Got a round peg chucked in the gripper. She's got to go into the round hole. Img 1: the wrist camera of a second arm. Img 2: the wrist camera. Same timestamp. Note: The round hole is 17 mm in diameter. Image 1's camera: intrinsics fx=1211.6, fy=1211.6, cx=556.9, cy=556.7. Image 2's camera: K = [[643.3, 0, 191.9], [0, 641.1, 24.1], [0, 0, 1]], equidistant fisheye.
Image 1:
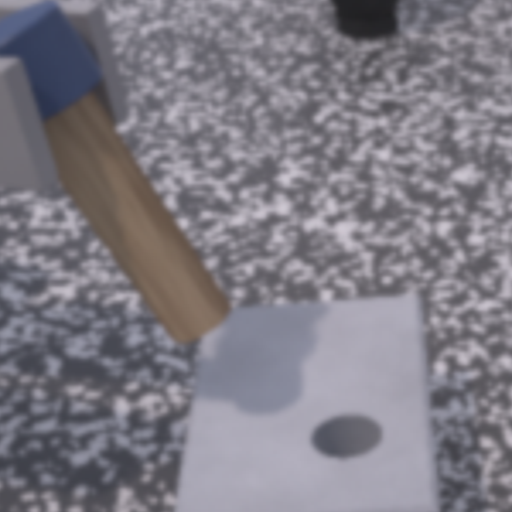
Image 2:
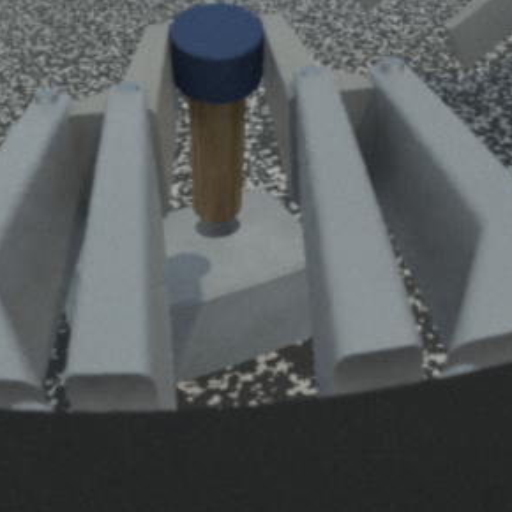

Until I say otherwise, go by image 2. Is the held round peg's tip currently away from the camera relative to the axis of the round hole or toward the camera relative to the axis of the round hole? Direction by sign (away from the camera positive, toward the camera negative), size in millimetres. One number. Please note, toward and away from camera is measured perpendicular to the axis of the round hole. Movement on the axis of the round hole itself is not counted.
-30.6
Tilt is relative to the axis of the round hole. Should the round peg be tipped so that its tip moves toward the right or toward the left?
Its tip should move toward the right.
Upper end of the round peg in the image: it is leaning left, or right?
right
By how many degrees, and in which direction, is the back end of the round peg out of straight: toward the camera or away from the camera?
21°, toward the camera
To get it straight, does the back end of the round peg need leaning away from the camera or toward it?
Away from the camera
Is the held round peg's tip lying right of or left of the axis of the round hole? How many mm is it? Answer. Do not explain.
Right, 0.5 mm
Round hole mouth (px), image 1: (347, 435)
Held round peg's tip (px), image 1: (201, 321)
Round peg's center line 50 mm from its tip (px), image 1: (61, 118)
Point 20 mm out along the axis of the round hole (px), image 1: (336, 365)
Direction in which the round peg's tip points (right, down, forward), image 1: [0.37, 0.68, 0.63]
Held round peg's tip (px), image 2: (217, 203)
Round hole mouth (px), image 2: (217, 225)
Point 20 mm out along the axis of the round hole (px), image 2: (213, 179)
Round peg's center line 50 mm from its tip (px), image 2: (217, 84)
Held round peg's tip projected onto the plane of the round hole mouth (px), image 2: (223, 273)
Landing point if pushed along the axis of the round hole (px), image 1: (225, 421)
